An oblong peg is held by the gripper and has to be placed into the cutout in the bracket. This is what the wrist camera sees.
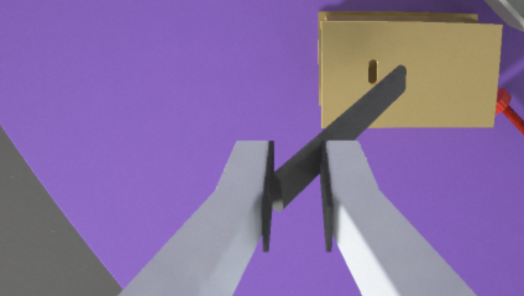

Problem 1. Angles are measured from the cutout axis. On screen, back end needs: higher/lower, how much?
Higher, 9°

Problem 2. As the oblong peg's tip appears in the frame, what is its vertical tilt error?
Tip tilted up

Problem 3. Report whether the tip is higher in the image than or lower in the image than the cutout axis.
Higher

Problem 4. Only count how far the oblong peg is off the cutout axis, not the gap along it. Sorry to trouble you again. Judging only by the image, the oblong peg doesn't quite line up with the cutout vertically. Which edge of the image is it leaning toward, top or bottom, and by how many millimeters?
Top, 7 mm

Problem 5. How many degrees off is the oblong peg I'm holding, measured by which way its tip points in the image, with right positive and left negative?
31°

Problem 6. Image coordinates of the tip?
(401, 78)

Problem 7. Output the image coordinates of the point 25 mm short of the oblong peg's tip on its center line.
(373, 103)

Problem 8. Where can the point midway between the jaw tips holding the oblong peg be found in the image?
(297, 160)

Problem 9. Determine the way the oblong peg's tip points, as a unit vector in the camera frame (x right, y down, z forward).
[0.53, -0.46, 0.71]

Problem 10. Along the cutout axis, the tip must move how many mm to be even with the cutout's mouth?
Unclear when looking along the axis: about 20 to 47 mm. A side view would settle it.

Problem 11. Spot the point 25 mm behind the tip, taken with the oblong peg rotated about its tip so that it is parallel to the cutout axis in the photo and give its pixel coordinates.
(413, 96)

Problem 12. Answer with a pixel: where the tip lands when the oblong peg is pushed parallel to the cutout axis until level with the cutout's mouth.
(385, 58)

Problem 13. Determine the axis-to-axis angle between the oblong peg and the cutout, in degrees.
33
